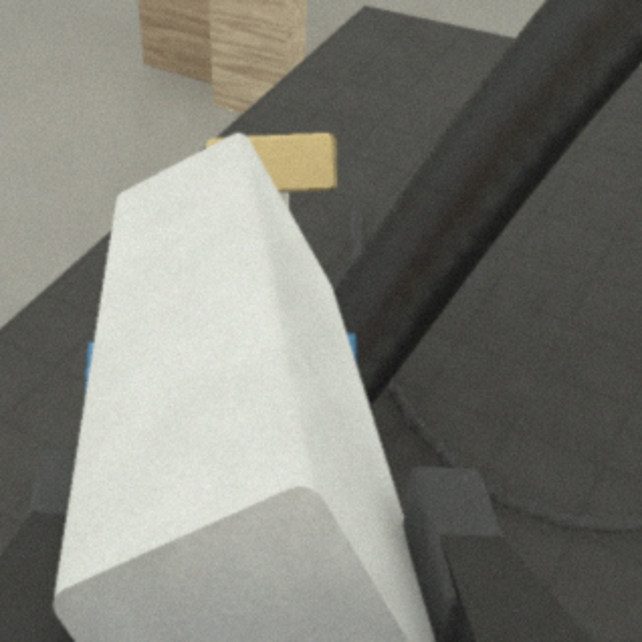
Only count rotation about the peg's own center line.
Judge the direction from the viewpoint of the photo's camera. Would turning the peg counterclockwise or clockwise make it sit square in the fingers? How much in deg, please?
Clockwise, 31 degrees
